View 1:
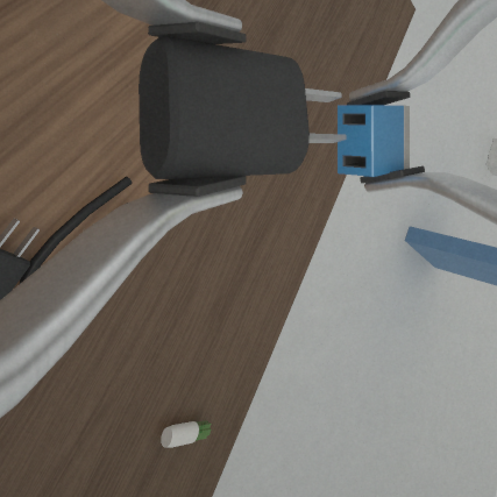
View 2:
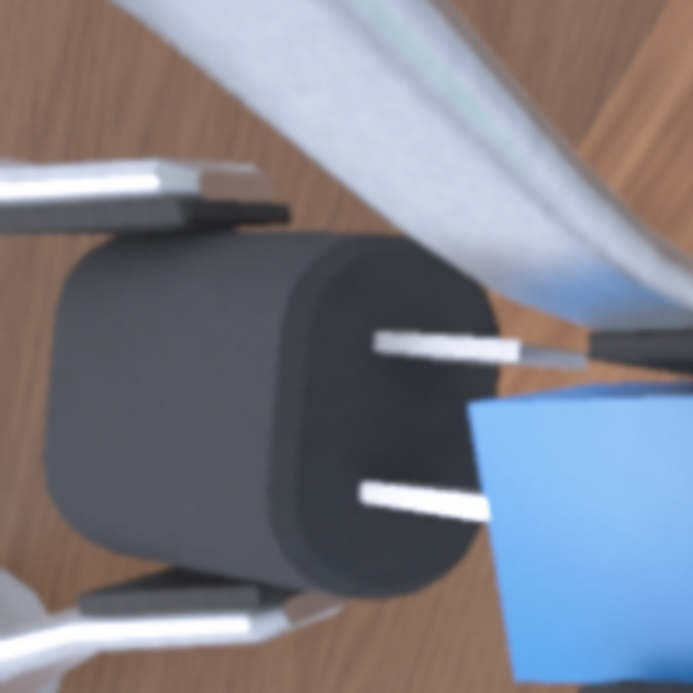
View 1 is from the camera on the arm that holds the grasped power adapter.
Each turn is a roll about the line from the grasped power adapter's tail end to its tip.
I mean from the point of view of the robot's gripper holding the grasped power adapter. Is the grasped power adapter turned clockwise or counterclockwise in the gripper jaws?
counterclockwise
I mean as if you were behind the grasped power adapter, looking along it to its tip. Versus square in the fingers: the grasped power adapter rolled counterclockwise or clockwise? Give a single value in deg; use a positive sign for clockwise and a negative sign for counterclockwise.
-13
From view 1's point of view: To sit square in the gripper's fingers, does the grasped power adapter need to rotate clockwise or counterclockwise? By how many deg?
clockwise, 13 degrees
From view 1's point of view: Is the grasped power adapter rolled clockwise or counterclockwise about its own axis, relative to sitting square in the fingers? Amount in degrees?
counterclockwise, 13 degrees
